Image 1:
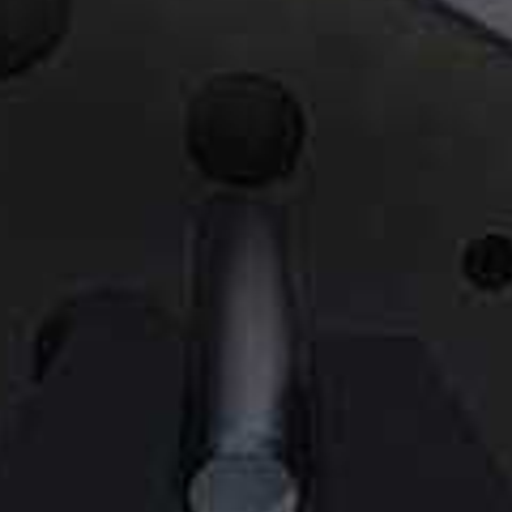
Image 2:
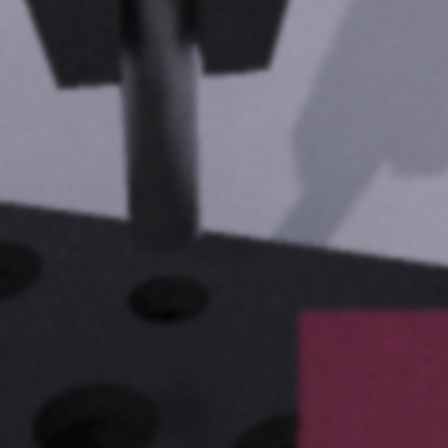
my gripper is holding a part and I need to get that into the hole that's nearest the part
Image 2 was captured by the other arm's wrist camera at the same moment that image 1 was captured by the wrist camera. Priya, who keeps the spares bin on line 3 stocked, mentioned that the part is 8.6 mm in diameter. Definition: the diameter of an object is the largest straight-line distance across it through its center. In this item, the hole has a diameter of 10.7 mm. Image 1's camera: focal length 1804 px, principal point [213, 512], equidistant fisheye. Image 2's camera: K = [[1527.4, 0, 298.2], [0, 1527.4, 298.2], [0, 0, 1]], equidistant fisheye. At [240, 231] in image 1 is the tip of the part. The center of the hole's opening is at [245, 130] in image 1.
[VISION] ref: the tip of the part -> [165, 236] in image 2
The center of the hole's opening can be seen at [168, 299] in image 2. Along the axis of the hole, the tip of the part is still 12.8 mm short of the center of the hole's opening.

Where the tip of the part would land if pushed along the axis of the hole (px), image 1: [239, 185]

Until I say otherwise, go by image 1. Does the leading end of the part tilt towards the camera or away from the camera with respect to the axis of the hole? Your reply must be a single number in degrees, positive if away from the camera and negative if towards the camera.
-6

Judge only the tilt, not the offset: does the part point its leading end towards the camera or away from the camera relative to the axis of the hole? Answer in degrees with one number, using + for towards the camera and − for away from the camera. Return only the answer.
6
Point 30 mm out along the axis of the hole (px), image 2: [155, 89]

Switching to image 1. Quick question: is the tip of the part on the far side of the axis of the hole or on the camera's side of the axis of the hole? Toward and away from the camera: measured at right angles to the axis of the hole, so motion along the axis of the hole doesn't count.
Far side

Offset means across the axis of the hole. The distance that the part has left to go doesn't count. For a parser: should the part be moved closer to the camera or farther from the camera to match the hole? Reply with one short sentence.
It should be moved closer to the camera.
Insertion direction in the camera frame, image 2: [0.00, 0.82, 0.58]
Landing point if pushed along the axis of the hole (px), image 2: [171, 322]
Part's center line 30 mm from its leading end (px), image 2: [155, 21]
